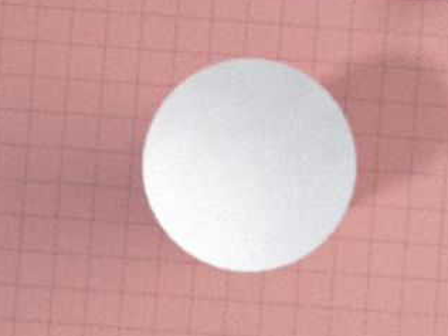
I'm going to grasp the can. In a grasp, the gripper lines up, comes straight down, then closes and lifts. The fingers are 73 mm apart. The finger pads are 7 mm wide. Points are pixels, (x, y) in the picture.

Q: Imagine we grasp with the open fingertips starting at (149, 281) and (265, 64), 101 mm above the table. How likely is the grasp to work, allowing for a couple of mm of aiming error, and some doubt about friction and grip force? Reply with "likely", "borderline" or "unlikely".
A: borderline
